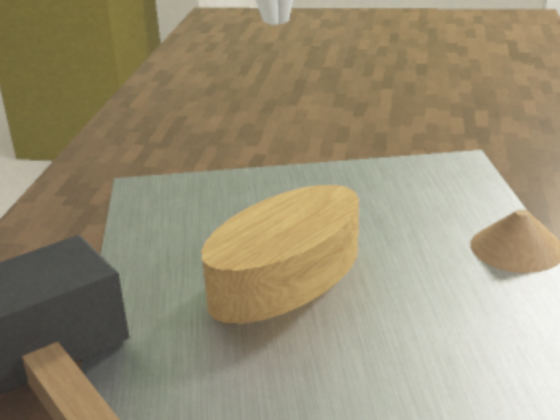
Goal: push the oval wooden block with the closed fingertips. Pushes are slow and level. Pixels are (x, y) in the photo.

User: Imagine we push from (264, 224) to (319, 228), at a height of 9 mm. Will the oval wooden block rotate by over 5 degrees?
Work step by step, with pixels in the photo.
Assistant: In the photo, it goes mostly right.
The center of mass is at (284, 249). Projected to the push's height, it's at (285, 263).
The push's line passes above the center of mass.
Pushing right, above the center of mass, turns it clockwise.
Answer: Yes
